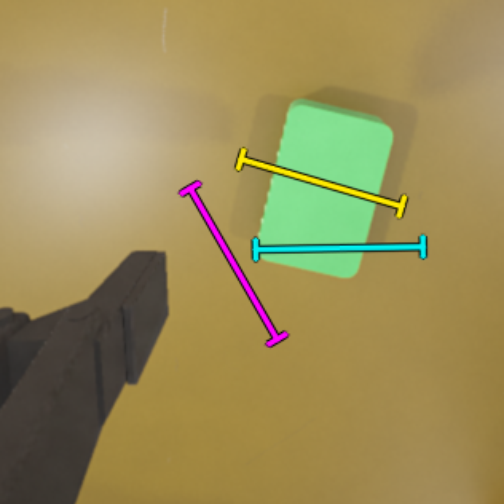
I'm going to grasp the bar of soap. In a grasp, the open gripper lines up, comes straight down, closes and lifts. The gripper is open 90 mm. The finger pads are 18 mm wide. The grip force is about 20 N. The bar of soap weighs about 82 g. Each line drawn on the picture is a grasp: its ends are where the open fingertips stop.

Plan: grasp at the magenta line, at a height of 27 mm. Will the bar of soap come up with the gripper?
No
